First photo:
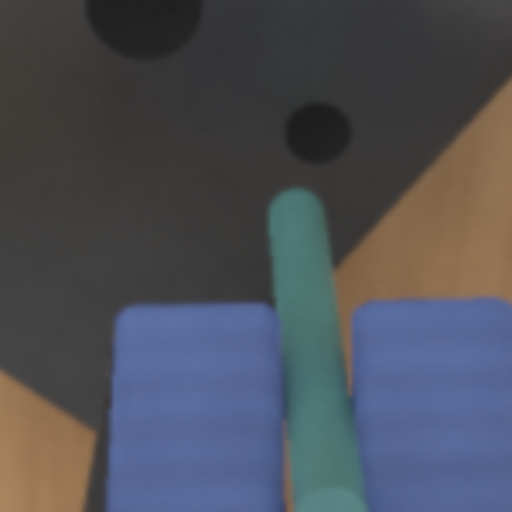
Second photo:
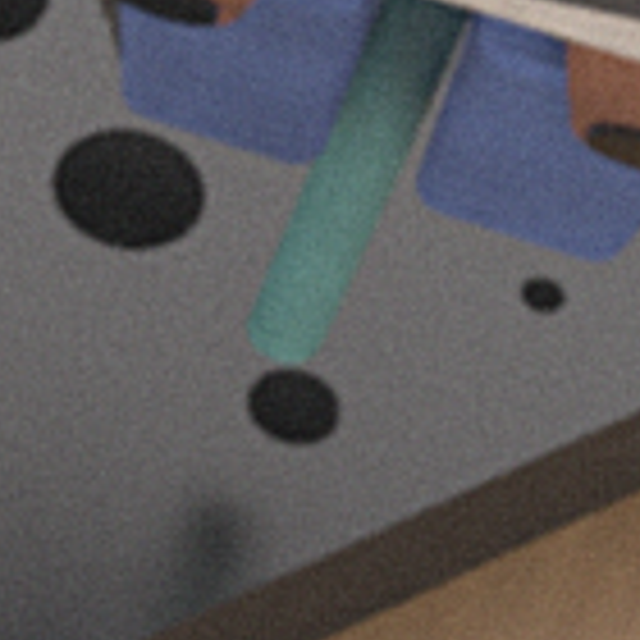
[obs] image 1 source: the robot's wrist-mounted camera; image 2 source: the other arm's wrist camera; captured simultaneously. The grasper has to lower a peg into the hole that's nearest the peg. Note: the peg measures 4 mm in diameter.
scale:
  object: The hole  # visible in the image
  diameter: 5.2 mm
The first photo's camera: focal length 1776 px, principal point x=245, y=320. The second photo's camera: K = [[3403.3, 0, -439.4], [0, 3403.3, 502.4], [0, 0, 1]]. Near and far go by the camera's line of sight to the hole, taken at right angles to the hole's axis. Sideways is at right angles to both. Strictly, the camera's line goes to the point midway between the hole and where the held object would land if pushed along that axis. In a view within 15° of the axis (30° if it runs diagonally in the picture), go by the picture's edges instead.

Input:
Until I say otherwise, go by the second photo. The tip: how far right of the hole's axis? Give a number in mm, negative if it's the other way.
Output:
-1.7
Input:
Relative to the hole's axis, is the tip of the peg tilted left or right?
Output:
Left
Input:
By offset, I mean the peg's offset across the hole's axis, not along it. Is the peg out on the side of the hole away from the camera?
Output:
No
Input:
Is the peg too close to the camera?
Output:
Yes.
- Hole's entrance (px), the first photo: x=317, y=133
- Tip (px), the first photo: x=296, y=214
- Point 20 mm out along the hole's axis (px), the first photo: x=321, y=252
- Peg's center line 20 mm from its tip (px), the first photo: x=312, y=352
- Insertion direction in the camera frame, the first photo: [0.02, -0.49, 0.87]
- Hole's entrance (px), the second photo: x=293, y=406
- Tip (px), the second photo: x=285, y=330
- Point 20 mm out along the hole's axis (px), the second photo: x=375, y=178
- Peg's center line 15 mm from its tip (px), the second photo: x=362, y=154
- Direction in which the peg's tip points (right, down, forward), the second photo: [-0.06, 0.52, 0.85]
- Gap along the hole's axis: 9.2 mm
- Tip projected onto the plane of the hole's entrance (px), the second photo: x=251, y=430
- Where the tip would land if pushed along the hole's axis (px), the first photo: x=296, y=162
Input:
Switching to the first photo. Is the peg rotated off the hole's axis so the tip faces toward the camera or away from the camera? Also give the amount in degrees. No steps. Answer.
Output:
0.1° away
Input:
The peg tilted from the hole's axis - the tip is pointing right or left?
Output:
Left
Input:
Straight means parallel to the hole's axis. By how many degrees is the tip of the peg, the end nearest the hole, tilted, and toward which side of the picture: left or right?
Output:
2.8° to the left
